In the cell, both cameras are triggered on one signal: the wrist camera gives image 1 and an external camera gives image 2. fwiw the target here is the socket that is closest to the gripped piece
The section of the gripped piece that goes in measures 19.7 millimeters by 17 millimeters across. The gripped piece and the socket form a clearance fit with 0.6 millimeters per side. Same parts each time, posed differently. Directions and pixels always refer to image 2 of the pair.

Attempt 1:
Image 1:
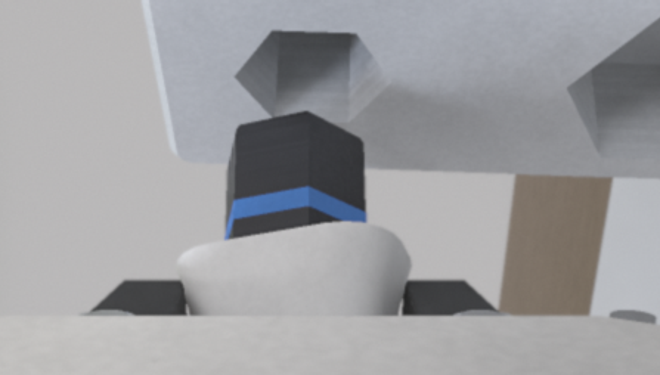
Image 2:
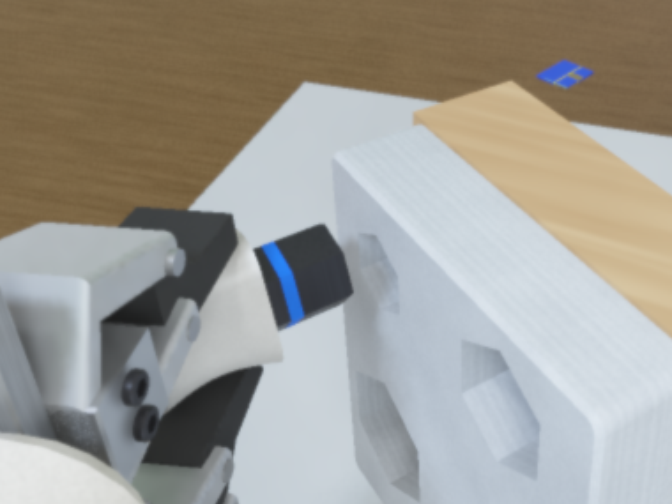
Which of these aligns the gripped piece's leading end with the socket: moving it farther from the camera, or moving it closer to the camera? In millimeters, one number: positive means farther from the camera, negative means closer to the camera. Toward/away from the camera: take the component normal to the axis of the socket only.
-2.9
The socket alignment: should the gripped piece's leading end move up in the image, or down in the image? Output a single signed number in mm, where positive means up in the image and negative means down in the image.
-5.6
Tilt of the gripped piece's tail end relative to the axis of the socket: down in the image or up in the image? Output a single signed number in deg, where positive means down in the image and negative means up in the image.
0
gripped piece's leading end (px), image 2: (335, 262)
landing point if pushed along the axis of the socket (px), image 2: (365, 250)
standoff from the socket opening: 7.3 mm

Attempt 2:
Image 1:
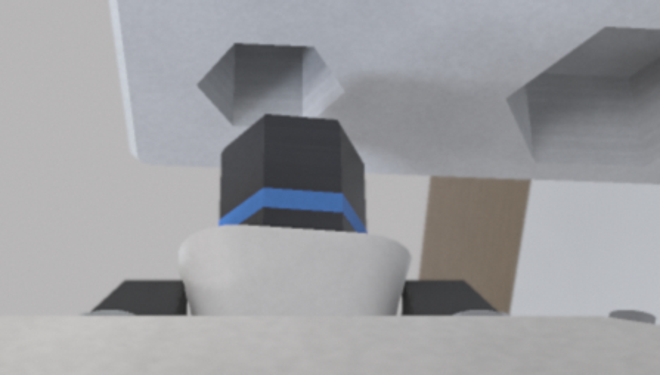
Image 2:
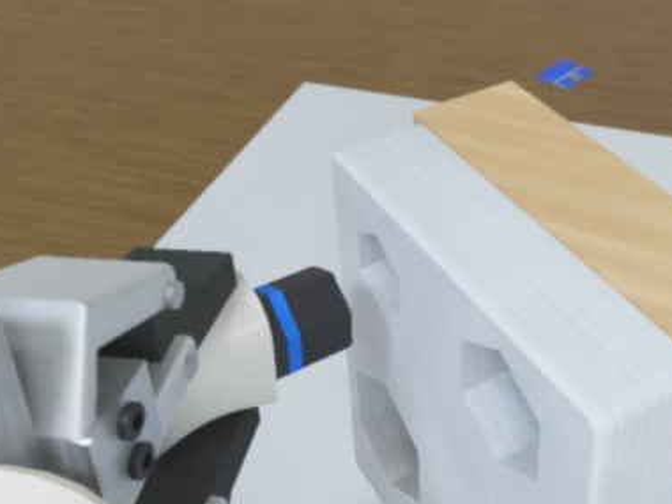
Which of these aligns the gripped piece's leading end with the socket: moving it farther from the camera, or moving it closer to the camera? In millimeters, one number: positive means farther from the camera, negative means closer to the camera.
-1.7
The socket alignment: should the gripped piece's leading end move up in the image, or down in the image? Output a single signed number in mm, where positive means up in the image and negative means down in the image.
2.6
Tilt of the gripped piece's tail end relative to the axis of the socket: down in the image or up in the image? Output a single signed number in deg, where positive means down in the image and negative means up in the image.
0
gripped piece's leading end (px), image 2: (334, 304)
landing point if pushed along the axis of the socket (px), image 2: (380, 285)
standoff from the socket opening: 11.0 mm

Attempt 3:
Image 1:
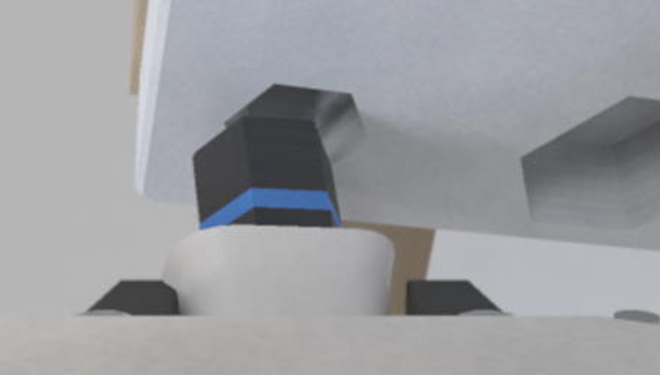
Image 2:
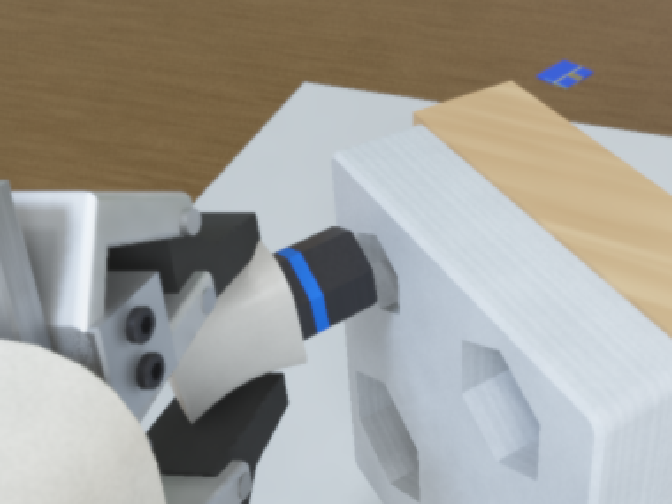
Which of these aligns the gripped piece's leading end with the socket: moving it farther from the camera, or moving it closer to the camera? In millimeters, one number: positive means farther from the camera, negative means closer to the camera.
3.5
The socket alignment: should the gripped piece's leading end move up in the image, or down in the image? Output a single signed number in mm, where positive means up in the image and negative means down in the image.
-3.8
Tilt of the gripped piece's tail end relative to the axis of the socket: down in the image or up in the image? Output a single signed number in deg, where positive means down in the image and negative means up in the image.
4
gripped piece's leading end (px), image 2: (357, 262)
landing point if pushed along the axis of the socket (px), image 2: (377, 254)
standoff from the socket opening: 4.8 mm

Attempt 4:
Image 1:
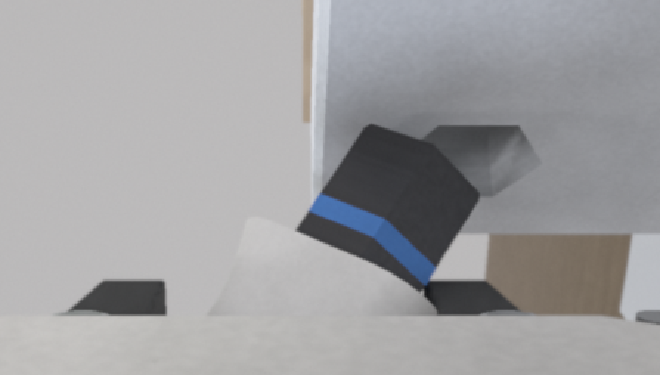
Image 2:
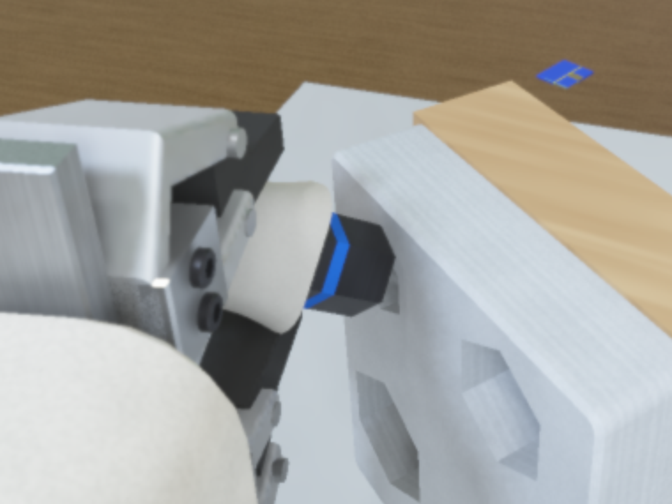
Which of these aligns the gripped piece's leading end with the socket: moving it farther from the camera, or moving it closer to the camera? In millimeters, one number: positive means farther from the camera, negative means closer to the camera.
10.5
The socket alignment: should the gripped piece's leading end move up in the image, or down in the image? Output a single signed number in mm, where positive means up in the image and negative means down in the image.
-1.0
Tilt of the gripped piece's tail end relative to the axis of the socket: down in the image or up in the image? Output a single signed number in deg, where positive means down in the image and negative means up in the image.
-29
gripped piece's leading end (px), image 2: (369, 271)
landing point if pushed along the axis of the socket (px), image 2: (392, 261)
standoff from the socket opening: 5.5 mm
